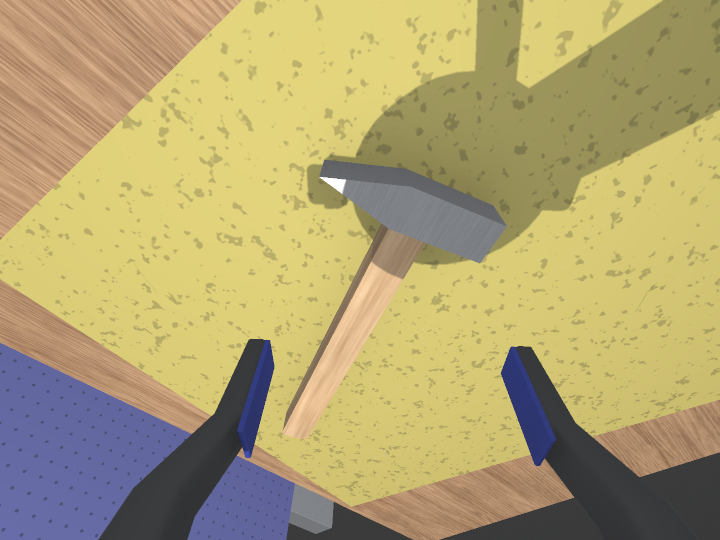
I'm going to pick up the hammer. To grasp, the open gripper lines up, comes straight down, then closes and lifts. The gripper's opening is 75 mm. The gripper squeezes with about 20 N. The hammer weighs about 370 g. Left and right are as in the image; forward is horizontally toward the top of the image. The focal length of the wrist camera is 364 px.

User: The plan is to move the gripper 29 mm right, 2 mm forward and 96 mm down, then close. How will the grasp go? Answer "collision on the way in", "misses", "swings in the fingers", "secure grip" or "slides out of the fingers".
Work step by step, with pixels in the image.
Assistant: Open fingertips: (365, 214) and (505, 218)
Their height above the table: 6 mm
Way in: clear.
The fingers overlap it by 17 mm from their tips.
Width at the pads: 60 mm
Once gripped, the pads press on it about 10° from head-on.
Weight: about 370 g
Center of mass: (410, 232), 12 mm horizontally from the middle of where it's gripped
The pads can hold that.
Answer: secure grip
